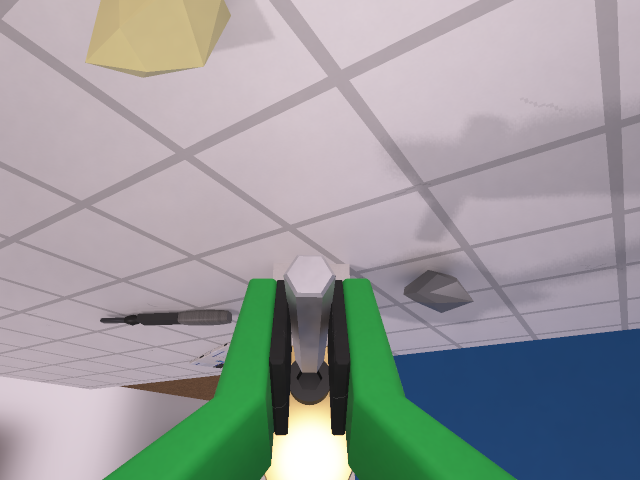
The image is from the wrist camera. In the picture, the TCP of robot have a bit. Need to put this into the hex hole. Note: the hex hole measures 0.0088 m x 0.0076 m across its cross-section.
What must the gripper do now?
It's lined up and straight, so guide it straight in.
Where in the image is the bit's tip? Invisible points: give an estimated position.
(309, 360)
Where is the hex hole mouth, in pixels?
(309, 377)
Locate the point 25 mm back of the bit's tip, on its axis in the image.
(309, 336)
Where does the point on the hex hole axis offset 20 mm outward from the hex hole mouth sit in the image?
(309, 365)
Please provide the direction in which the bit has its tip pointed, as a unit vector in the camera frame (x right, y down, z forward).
[0.00, 0.47, 0.88]
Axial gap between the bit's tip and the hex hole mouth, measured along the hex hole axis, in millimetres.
Can't tell exactly when looking along the axis: roughly 21 to 37 mm. A side view would help.
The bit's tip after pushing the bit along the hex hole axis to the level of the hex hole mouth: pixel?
(309, 377)
